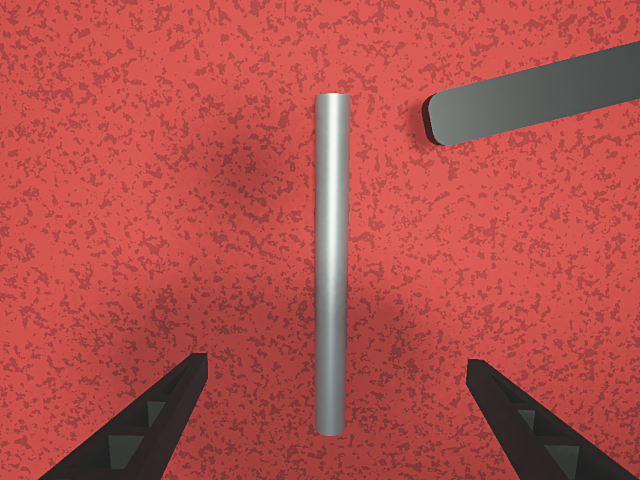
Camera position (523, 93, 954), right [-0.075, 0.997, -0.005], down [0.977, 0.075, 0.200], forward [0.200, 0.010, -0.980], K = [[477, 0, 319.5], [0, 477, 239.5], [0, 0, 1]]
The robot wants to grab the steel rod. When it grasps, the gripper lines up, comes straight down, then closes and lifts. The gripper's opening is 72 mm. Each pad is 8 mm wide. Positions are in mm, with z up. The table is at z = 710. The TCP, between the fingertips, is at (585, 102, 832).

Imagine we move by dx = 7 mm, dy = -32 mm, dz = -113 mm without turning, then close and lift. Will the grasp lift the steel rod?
No.

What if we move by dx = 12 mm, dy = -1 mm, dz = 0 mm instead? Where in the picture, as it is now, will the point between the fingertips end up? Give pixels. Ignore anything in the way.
(329, 406)

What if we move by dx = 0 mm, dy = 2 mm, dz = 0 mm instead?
(344, 369)

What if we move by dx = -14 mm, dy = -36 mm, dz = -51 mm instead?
(241, 263)

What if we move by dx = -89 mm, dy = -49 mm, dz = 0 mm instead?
(164, 11)

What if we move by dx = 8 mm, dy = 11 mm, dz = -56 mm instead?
(358, 323)

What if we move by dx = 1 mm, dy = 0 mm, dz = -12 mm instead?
(335, 354)

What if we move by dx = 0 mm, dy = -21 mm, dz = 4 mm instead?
(261, 369)
